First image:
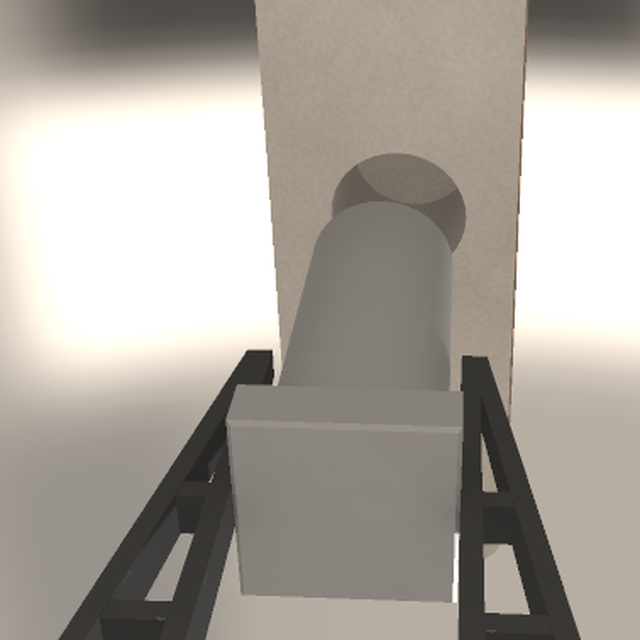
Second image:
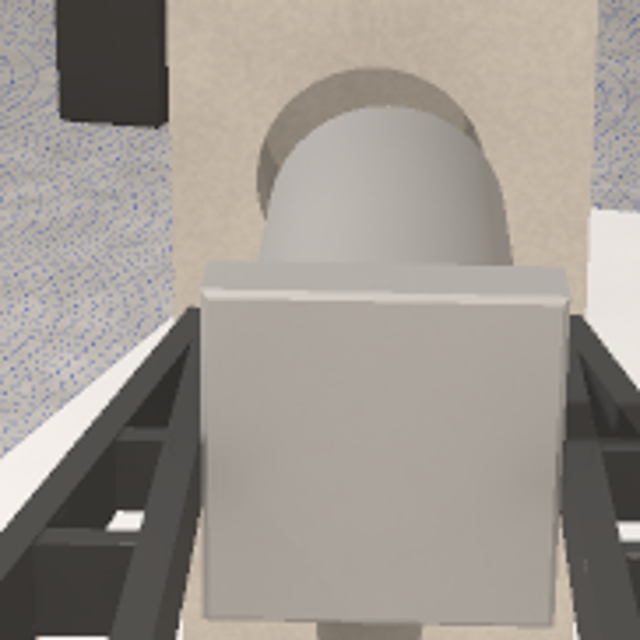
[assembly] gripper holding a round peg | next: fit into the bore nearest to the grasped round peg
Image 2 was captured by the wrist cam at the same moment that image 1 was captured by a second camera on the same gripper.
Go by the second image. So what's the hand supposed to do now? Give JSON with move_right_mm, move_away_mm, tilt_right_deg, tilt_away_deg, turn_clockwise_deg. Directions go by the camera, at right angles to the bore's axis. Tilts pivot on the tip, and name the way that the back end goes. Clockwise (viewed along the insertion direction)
{"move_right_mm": -1.0, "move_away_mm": 0.5, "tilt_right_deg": 2, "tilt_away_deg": 0, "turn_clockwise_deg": 0}

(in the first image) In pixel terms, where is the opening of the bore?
(398, 215)

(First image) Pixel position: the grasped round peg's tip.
(382, 264)

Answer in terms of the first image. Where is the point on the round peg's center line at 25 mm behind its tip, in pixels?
(370, 349)

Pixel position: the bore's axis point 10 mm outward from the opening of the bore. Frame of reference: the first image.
(392, 242)

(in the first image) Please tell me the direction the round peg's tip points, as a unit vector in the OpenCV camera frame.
[0.04, -0.46, 0.88]

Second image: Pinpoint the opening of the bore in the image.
(371, 180)

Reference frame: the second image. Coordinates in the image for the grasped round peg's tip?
(386, 220)

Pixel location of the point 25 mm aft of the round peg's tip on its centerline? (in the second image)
(384, 305)

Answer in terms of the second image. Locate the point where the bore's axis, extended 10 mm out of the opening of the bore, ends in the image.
(374, 207)

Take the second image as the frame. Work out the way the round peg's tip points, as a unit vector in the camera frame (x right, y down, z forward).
[0.02, -0.35, 0.94]

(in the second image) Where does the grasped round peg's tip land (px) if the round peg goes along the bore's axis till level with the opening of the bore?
(380, 174)

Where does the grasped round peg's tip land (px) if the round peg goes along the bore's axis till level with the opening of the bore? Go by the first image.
(393, 218)

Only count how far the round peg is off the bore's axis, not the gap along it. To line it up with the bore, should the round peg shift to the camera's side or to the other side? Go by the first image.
the camera's side

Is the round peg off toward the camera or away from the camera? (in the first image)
away from the camera

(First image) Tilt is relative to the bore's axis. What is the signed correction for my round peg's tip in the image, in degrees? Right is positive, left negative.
2°

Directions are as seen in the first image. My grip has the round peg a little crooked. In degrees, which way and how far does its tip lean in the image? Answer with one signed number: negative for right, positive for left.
2°
